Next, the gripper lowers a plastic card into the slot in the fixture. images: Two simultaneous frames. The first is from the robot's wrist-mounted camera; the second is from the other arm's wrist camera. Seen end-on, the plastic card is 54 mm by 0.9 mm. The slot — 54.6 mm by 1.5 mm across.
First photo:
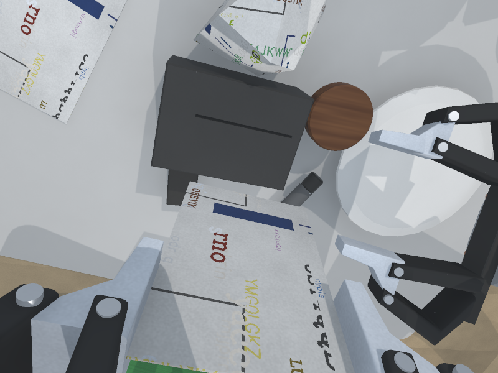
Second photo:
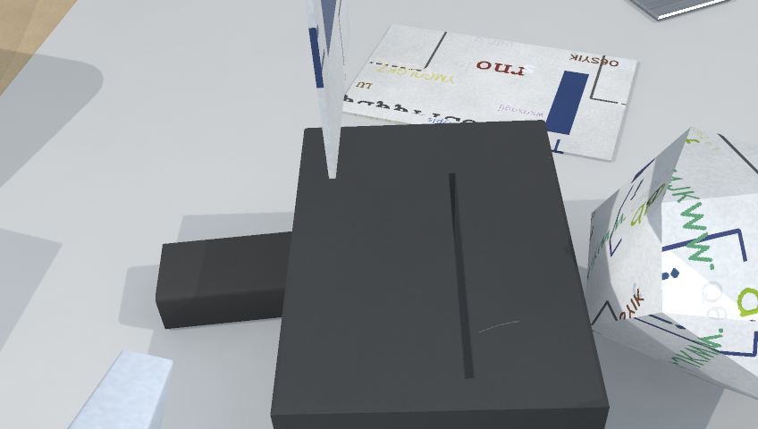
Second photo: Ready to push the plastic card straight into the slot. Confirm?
Not yet. Swing the plastic card's back end 7° to the near side, pivoting on its tip. Shift the plastic card 19.5 mm right and 1.4 mm to the far side. Then guide it straight in.
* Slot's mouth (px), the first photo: [245, 126]
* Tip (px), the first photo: [248, 195]
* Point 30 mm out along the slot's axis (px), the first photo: [252, 145]
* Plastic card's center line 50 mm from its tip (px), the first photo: [248, 269]
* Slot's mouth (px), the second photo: [459, 262]
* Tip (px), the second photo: [342, 84]
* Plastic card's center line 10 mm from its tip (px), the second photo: [335, 26]
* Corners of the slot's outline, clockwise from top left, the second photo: [448, 174], [455, 174], [473, 373], [465, 373]
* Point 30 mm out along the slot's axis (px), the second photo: [462, 141]
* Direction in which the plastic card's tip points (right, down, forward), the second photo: [0.07, 0.80, 0.59]
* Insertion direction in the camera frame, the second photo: [0.05, 0.73, 0.68]
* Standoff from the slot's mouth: 43.6 mm
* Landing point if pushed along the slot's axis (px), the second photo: [360, 271]
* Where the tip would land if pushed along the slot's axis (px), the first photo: [239, 159]
